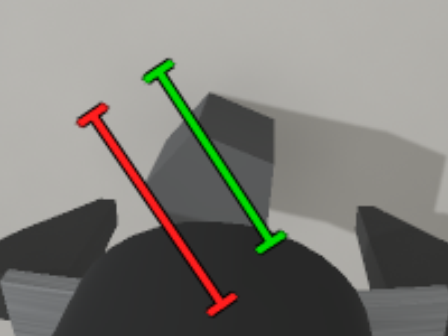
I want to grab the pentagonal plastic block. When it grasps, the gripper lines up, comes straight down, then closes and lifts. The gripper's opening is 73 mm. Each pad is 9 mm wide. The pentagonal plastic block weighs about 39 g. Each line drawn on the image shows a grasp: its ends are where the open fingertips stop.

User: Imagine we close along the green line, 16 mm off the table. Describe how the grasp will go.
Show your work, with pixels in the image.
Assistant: Open fingertips: (158, 71) and (270, 242)
Way in: clear.
The fingers overlap it by 25 mm from their tips.
Width at the pads: 38 mm
Once gripped, the pads press on it about 20° from head-on.
Weight: about 39 g
Center of mass: (218, 168), 2 mm horizontally from the middle of where it's gripped
The pads can hold that.
Answer: It's held firmly, and lifts cleanly.
